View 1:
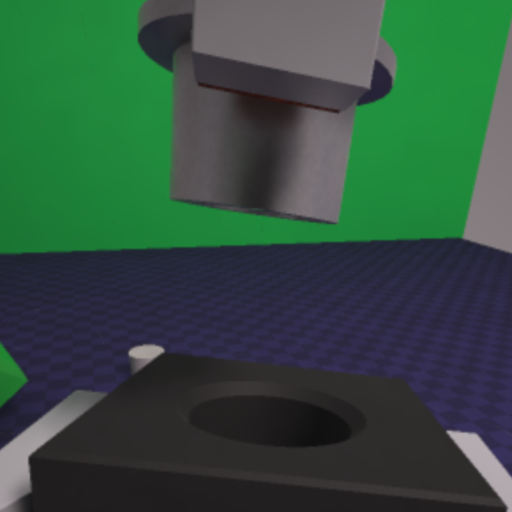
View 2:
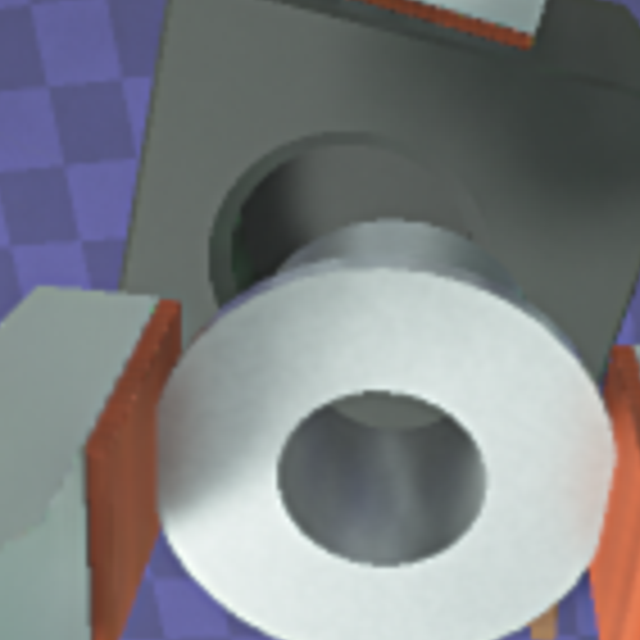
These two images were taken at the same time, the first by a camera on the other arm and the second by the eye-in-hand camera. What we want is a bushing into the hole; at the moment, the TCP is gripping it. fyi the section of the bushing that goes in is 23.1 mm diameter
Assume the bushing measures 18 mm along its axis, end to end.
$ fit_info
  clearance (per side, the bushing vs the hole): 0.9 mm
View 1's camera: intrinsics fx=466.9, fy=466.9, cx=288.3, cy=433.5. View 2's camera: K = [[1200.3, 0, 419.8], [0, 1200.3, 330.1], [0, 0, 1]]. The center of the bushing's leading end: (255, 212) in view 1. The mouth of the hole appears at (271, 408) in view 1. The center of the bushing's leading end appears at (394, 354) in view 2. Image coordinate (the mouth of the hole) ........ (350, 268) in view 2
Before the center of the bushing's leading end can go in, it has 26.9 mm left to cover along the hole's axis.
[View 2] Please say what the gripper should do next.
Shift the bushing 4.7 mm left and 4.5 mm away from the camera. Then slide it straight in.
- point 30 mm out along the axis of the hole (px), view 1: (294, 188)
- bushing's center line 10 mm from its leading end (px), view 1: (263, 127)
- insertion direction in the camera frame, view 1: [-0.11, 0.92, 0.37]
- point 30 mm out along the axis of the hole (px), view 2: (329, 417)
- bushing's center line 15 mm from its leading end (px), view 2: (384, 457)
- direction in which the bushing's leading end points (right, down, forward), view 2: [0.03, -0.45, 0.89]
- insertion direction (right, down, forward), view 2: [0.00, -0.44, 0.90]
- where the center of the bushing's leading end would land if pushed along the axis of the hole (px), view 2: (400, 232)
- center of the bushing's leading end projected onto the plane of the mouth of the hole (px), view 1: (241, 396)
